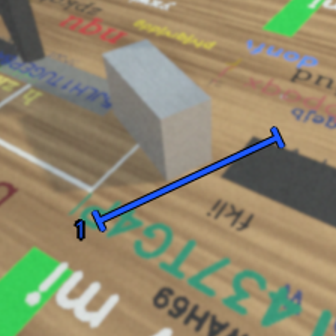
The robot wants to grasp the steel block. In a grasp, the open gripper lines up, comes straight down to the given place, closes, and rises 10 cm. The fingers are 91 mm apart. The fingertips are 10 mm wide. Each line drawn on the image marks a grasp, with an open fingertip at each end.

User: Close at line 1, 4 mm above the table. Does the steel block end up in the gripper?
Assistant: No.
